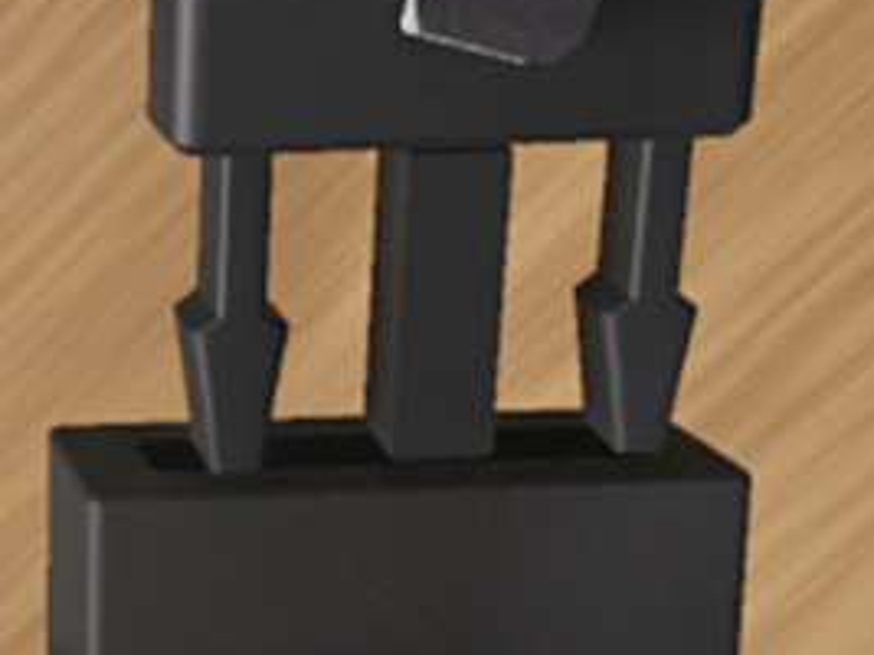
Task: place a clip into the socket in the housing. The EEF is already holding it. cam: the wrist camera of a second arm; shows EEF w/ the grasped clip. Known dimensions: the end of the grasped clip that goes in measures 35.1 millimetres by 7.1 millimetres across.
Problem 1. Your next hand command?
Swing the clip's back end 6° away from the camera, pivoting on its leading end. Shift the clip 0.0027 m left and 0.0120 m away from the camera. Then slide it straight in.
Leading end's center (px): [426, 442]
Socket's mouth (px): [386, 447]
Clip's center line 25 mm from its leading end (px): [448, 88]
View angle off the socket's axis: 75°
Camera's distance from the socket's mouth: 18.6 cm
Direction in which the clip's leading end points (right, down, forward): [0.01, 0.94, 0.33]
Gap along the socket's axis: 0.0037 m
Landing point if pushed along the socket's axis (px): [423, 495]
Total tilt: 6°
